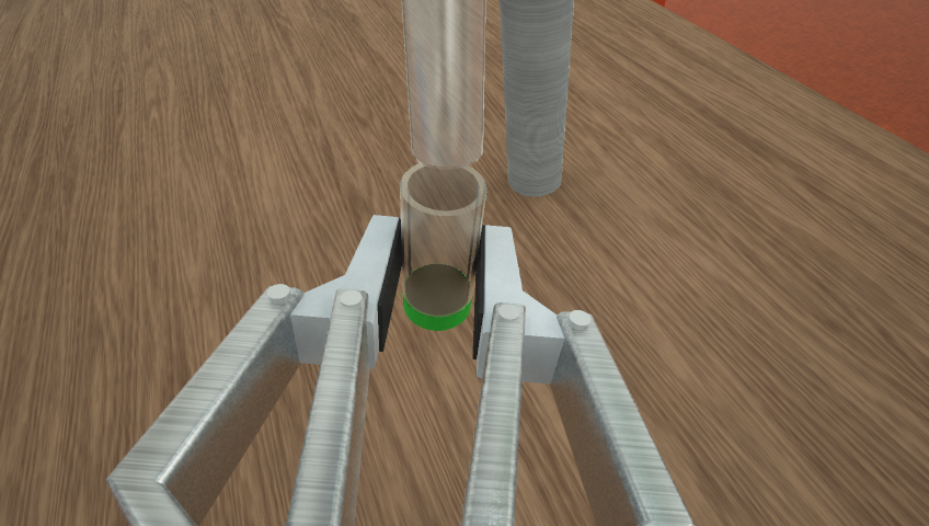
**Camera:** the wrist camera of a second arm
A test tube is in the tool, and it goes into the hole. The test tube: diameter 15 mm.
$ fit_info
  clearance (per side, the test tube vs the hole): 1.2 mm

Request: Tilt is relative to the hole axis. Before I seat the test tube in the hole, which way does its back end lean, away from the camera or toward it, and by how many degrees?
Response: Away from the camera, by 13 degrees.
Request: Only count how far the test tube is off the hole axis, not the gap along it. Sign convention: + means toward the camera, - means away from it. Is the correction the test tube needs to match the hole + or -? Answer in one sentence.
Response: The correction is -.
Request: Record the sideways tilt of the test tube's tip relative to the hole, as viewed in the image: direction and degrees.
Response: Right, 4°
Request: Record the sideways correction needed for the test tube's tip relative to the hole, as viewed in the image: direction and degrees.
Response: Left, 4°
